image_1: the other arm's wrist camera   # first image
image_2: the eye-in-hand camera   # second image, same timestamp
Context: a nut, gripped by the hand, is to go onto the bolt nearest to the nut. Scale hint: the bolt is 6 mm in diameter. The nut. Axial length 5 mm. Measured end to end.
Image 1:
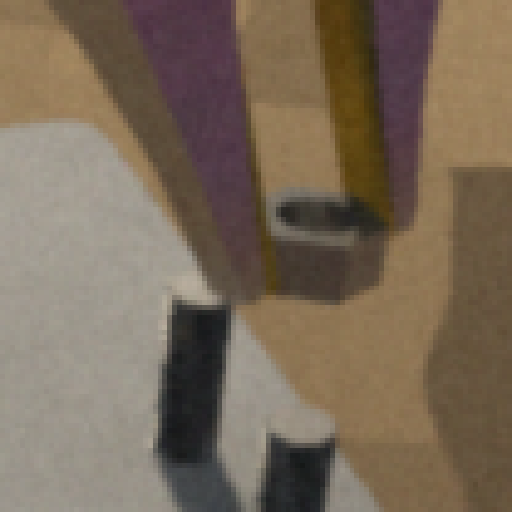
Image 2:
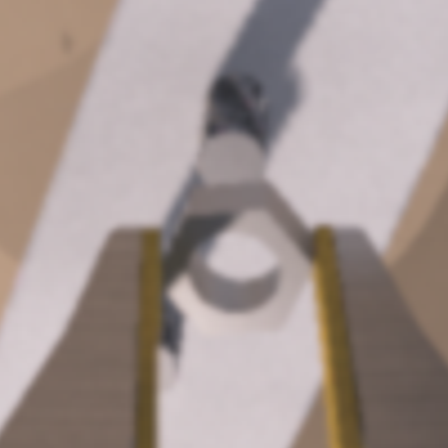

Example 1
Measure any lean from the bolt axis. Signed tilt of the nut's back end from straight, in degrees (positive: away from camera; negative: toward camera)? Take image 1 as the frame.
+5°

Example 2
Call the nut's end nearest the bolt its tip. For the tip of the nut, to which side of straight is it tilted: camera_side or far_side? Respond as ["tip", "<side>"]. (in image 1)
["tip", "camera_side"]

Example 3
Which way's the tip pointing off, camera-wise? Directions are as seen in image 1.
Toward the camera.

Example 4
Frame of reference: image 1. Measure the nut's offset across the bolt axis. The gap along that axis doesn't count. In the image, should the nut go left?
No

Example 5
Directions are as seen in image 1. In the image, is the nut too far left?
Yes

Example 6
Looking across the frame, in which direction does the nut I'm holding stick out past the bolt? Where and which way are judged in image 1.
To the left.
